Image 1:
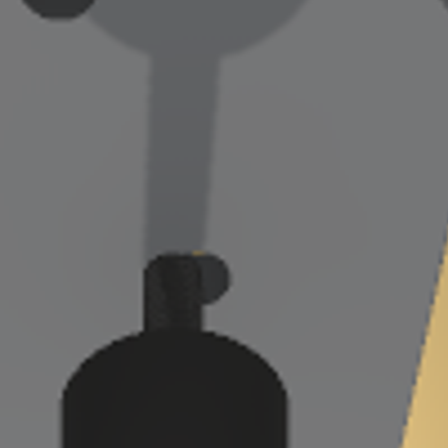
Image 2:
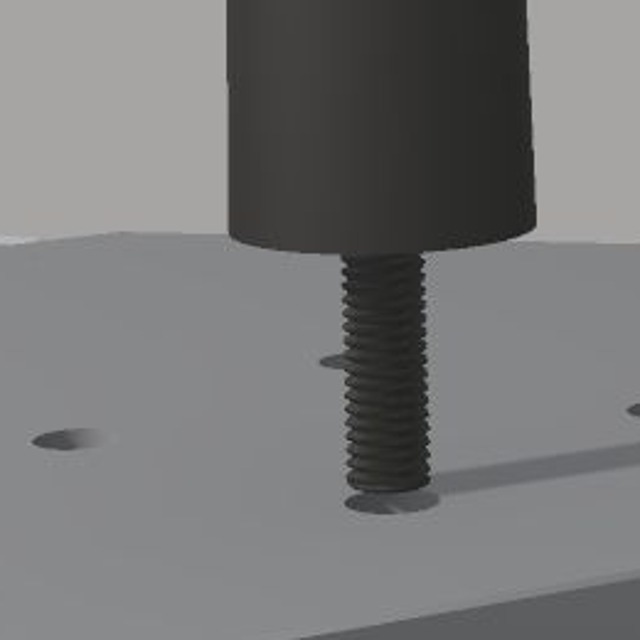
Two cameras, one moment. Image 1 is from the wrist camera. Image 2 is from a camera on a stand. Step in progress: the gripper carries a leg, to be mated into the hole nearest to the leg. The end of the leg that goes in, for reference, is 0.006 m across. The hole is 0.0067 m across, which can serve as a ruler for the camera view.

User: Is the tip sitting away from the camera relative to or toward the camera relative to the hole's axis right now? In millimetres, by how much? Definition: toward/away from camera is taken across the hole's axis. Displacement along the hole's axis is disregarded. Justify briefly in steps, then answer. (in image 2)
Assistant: Image 2: tip at (388, 483), hole at (392, 501)
Image 1: tip at (172, 276), hole at (196, 279)
Let g be the gap along the axis, d the offset away from image 2's camera, and s the offset to the right in image 2
s ≈ -0.2 mm
In image 2 it looks 1.2 mm out along the axis: 0.97 g + 0.26 d = 1.2
In image 1 it looks -2.3 mm across the axis (right is positive): -0.88 d + 0.48 s = -2.3
Solving: g = 0.6 mm, d = 2.5 mm
=> away, 2.5 mm
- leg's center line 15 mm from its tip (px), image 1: (174, 393)
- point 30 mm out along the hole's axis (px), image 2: (376, 65)
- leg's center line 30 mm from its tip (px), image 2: (377, 51)
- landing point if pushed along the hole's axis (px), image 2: (389, 491)
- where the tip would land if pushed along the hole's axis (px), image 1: (172, 272)
